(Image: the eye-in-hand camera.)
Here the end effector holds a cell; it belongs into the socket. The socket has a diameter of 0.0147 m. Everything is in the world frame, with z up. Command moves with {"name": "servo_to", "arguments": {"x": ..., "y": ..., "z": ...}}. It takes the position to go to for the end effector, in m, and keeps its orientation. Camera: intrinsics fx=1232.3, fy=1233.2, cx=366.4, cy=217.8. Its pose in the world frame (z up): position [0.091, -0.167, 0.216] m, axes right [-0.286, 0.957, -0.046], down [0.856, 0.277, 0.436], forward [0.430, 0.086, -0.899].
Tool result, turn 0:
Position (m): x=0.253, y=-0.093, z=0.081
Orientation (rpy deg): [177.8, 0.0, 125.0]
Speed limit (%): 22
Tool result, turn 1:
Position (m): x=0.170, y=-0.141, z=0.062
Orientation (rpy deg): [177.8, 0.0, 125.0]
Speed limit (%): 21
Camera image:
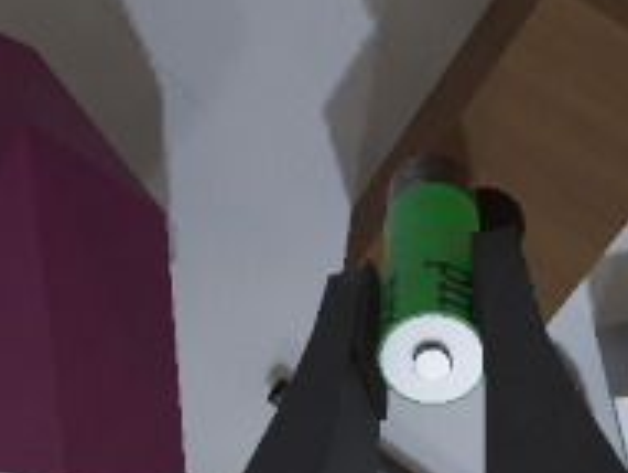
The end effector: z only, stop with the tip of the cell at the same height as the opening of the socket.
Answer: {"name": "servo_to", "arguments": {"x": 0.170, "y": -0.141, "z": 0.060}}

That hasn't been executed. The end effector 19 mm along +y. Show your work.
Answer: Now at x=0.170, y=-0.141, z=0.062
Move by x=0.000, y=0.019, z=0.000
x: 0.170 + 0.000 = 0.170
y: -0.141 + 0.019 = -0.122
z: 0.062 + 0.000 = 0.062
=> {"name": "servo_to", "arguments": {"x": 0.170, "y": -0.122, "z": 0.062}}
